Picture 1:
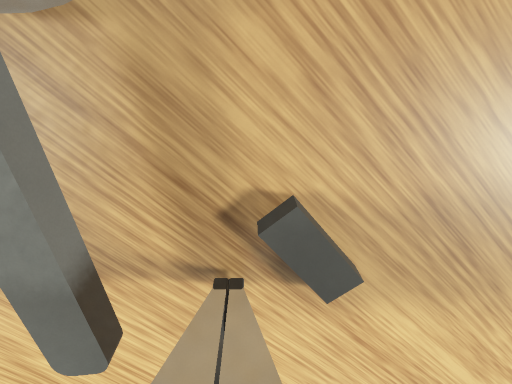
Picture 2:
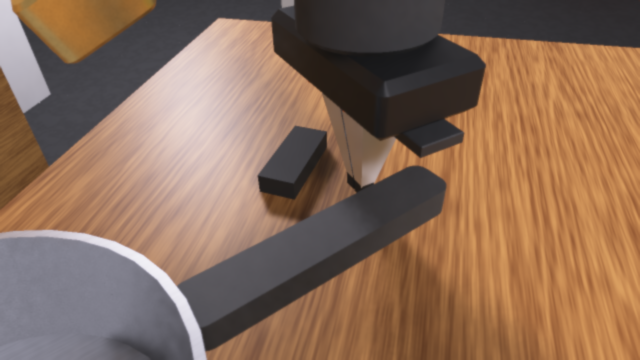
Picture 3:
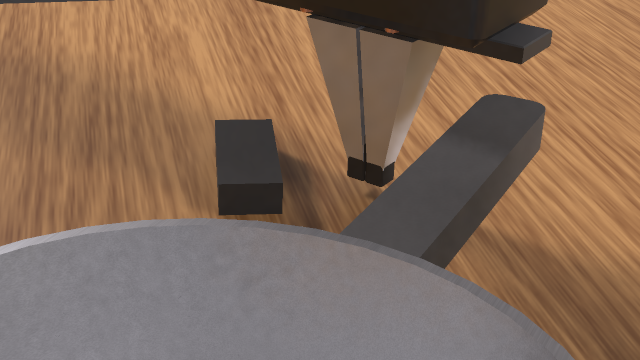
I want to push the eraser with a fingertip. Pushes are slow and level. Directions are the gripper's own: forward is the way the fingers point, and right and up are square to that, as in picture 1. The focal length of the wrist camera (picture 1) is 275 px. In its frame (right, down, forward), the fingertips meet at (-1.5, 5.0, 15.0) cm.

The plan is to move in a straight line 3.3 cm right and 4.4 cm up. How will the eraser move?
It slides, and turns clockwise by about 40° (seen from above).
